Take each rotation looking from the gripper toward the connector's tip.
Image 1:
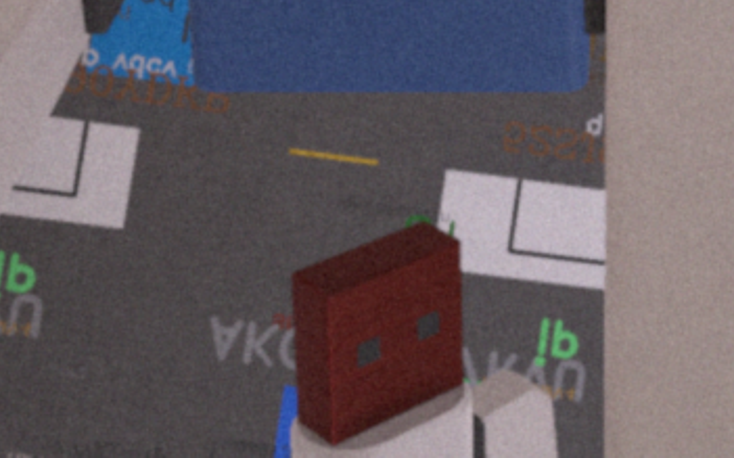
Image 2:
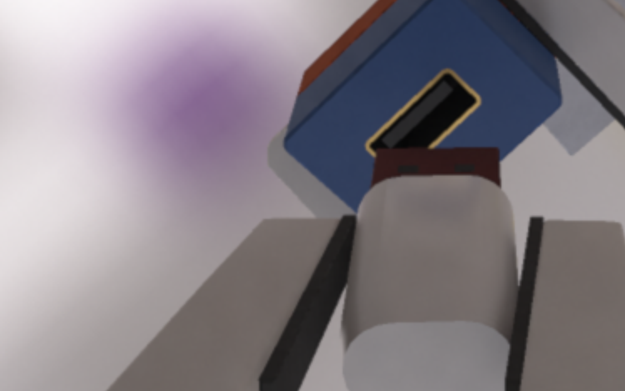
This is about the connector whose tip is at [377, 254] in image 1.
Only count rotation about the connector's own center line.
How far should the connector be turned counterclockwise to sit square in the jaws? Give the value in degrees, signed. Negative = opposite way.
0
